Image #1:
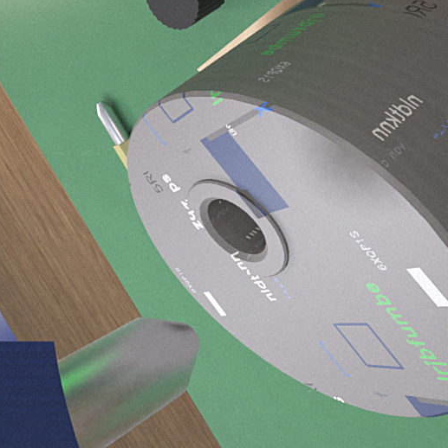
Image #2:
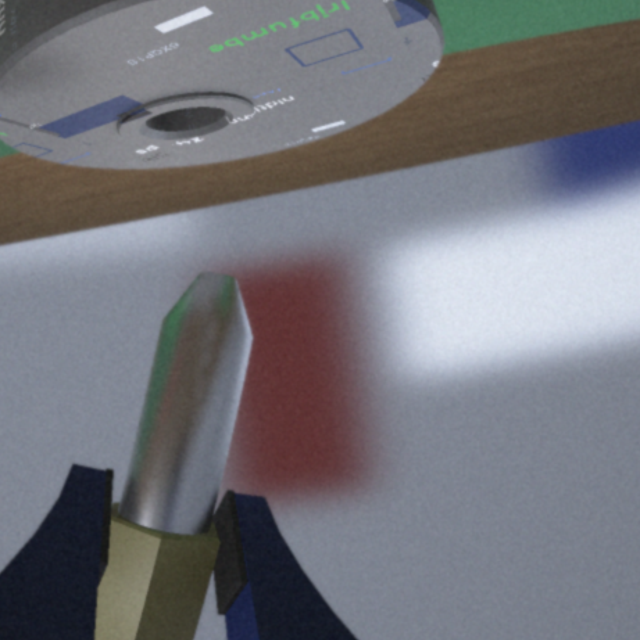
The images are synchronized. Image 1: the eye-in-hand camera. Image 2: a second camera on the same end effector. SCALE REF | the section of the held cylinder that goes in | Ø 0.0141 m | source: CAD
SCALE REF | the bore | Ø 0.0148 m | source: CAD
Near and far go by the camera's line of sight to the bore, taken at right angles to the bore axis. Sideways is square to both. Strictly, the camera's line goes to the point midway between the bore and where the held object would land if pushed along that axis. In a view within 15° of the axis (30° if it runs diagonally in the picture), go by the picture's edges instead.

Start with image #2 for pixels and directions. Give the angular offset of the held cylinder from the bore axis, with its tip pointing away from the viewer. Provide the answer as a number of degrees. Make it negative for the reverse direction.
7
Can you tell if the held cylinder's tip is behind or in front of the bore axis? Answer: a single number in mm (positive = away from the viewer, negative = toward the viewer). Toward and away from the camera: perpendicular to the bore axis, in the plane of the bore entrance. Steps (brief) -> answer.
Image #2: tip at (218, 276), bore at (186, 124)
Image #1: tip at (186, 337), bore at (231, 229)
Let g be the gap along the axis, d the offset away from image #2's camera, and s the offset to the right in image #2
s ≈ 1.6 mm
In image #2 it looks 23.8 mm out along the axis: 0.95 g + 0.32 d = 23.8
In image #1 it looks 8.6 mm across the axis (down is positive): -0.66 d + 0.75 s = 8.6
Solving: g = 28.8 mm, d = -11.2 mm
Answer: -11.2
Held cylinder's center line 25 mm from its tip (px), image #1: (87, 398)
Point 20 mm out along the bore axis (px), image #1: (172, 283)
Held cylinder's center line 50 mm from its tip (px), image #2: (147, 585)
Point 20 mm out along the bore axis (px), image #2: (202, 232)
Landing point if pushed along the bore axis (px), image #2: (192, 101)
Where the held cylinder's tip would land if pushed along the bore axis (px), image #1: (278, 248)
